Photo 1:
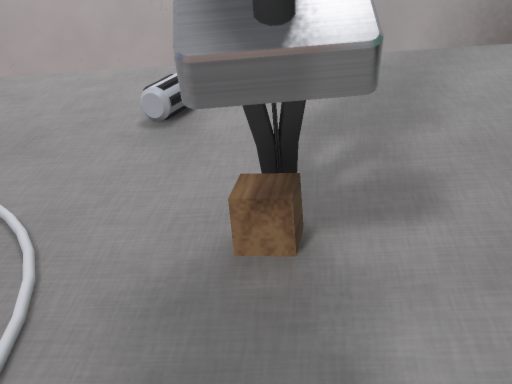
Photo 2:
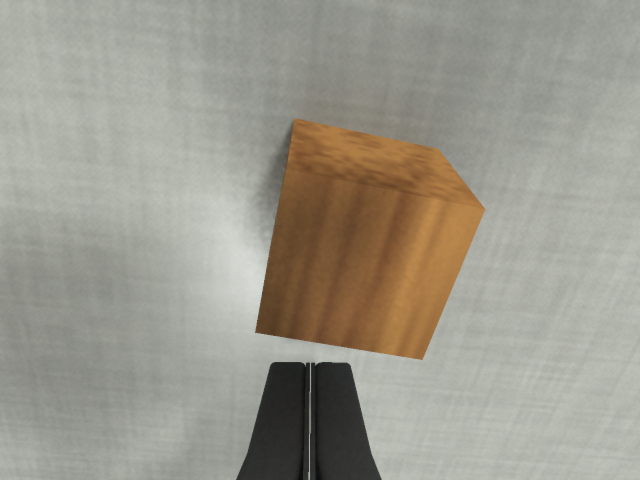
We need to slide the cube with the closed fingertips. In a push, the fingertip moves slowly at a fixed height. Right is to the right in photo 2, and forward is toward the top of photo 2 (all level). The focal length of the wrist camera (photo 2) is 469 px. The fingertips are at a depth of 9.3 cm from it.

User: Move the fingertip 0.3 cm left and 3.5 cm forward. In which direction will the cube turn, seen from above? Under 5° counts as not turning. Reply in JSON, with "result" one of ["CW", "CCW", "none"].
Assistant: {"result": "CW"}

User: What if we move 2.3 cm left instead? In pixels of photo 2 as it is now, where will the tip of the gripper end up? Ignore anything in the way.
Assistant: [194, 393]
